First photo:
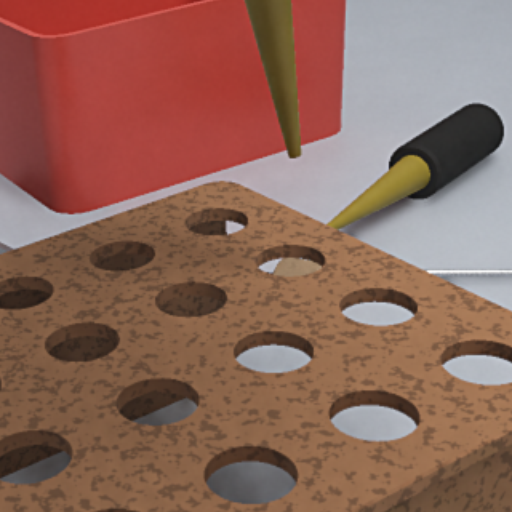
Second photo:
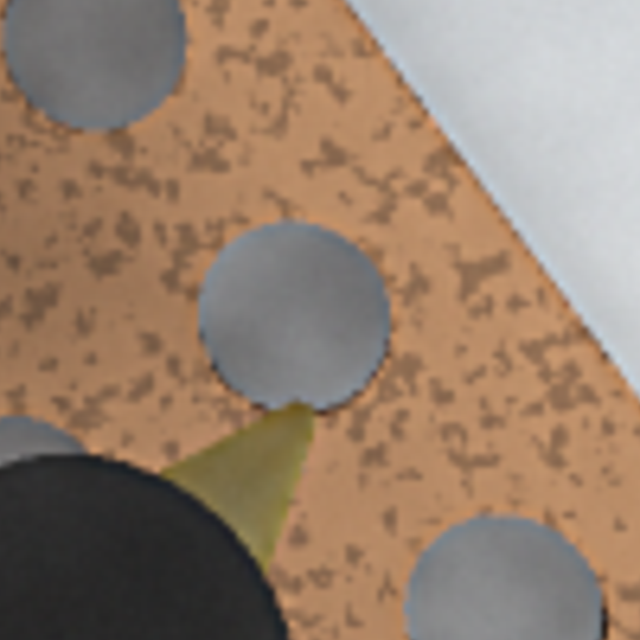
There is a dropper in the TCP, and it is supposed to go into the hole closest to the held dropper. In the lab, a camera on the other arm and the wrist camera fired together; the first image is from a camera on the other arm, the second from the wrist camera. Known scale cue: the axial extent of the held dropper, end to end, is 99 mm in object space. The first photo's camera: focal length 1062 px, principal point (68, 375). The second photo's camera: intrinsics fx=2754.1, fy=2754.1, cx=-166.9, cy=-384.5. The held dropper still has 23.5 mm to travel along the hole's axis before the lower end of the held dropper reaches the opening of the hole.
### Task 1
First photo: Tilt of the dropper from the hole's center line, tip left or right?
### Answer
right
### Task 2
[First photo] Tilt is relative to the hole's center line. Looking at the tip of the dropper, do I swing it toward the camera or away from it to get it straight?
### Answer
Toward
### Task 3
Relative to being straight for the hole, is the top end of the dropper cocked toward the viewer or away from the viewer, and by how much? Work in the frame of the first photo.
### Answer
Toward the viewer, 4°
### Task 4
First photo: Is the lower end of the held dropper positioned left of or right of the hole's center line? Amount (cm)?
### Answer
0.06 cm right
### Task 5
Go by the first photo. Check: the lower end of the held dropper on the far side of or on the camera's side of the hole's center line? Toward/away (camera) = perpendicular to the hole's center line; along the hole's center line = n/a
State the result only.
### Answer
camera's side
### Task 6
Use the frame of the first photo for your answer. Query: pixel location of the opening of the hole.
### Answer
(290, 260)
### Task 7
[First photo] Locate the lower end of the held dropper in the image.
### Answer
(295, 155)
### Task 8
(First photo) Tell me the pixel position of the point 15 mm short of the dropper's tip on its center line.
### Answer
(281, 79)
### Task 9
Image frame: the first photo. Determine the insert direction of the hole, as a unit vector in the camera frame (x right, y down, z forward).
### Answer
[0.10, 0.84, 0.54]
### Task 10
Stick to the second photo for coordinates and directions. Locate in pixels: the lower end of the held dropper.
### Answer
(298, 420)
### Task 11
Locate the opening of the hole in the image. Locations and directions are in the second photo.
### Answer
(294, 319)
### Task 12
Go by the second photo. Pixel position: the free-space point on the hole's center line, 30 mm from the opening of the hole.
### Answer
(292, 377)
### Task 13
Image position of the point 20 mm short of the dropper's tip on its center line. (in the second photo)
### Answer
(236, 493)
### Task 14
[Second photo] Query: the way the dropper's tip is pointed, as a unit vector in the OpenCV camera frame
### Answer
[0.33, 0.07, 0.94]
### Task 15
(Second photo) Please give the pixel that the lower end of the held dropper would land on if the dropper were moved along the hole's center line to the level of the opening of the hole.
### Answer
(298, 369)
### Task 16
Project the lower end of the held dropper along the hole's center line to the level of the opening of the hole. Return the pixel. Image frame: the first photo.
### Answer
(293, 268)
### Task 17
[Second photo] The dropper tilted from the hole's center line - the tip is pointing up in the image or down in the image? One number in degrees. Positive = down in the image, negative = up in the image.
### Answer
-3
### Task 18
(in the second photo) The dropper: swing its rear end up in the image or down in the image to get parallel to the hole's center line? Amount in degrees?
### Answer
3° up
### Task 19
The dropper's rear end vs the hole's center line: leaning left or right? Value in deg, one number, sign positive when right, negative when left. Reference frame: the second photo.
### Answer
-10
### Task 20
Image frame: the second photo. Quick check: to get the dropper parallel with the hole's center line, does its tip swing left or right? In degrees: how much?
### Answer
10° left
